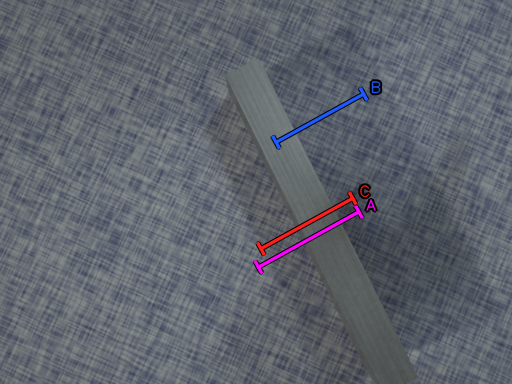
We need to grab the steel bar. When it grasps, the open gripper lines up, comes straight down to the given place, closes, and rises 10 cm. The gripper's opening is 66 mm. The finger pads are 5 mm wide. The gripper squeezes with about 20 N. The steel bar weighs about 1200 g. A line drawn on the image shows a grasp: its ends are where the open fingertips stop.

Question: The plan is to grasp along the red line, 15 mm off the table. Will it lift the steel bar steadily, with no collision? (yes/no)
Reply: yes
